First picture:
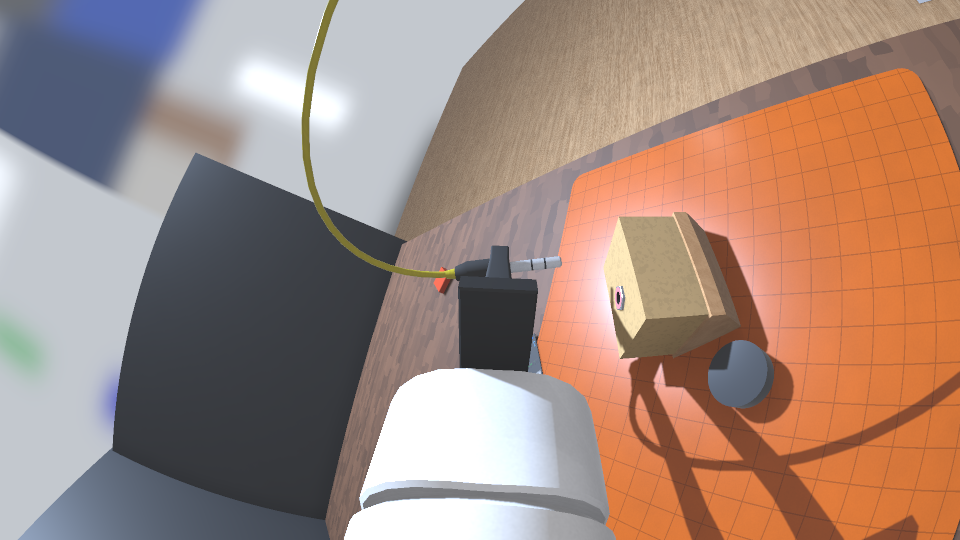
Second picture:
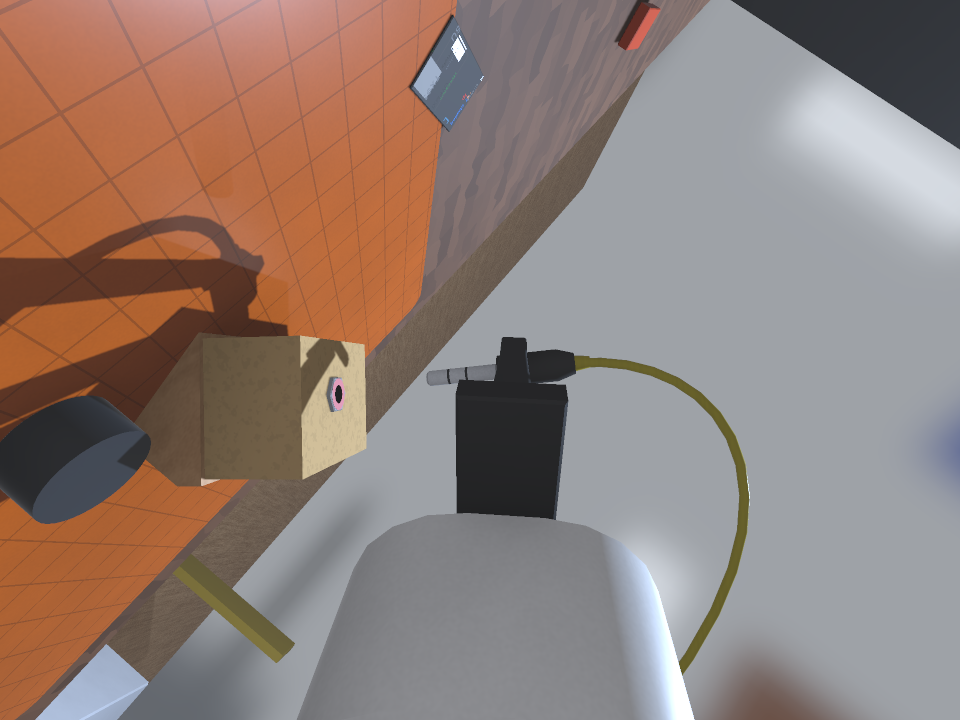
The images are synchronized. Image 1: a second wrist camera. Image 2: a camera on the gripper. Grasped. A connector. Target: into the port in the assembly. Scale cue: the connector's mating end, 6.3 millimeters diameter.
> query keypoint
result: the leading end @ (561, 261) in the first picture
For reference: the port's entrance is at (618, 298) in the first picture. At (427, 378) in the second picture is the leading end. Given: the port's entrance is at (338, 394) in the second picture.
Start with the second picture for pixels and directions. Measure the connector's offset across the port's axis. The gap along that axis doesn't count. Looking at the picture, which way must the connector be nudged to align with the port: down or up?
Down
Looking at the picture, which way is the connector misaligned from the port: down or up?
Up
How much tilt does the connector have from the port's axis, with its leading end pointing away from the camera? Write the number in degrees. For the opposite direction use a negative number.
3
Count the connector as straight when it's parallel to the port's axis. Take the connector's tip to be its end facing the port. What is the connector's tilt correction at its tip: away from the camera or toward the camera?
The tip needs 3° toward the camera.
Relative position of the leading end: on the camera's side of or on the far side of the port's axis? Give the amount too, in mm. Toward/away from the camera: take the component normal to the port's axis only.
Far side, 28.0 mm
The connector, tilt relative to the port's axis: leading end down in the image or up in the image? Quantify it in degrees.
Down, 5 degrees
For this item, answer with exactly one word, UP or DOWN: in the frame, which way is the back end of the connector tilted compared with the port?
UP
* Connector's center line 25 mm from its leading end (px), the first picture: (517, 266)
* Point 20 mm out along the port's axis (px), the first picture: (581, 299)
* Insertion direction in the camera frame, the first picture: [1.00, -0.03, -0.09]
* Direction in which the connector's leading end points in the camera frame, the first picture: [0.98, -0.12, -0.13]
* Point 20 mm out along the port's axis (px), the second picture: (391, 393)
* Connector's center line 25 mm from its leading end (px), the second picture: (486, 372)
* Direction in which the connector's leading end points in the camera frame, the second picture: [-0.98, 0.11, 0.15]
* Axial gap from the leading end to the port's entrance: 27.3 mm
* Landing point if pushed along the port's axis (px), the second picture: (364, 380)
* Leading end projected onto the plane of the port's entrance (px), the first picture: (607, 260)
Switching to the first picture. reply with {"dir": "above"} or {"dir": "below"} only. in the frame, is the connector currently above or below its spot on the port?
{"dir": "above"}
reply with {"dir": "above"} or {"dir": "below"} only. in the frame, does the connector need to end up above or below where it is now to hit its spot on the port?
{"dir": "below"}
